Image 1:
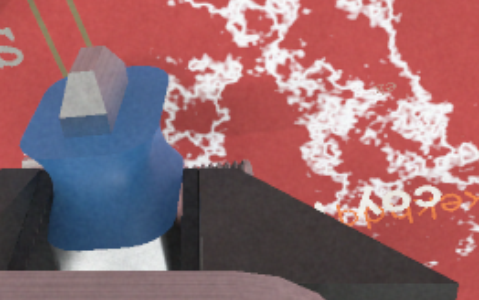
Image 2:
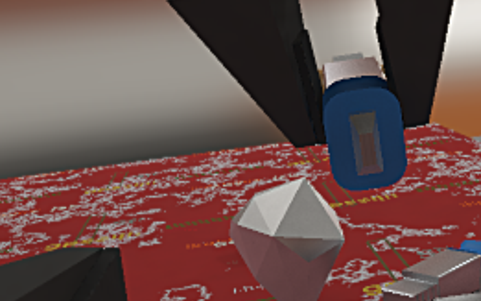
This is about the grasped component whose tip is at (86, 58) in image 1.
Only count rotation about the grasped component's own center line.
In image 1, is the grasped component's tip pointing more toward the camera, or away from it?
toward
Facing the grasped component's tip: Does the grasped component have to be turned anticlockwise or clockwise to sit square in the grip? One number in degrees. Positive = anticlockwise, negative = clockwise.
4
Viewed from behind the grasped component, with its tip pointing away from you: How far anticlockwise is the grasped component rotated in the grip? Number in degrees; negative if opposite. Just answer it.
4
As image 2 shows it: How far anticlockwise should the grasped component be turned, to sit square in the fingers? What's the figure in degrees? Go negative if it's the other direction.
4
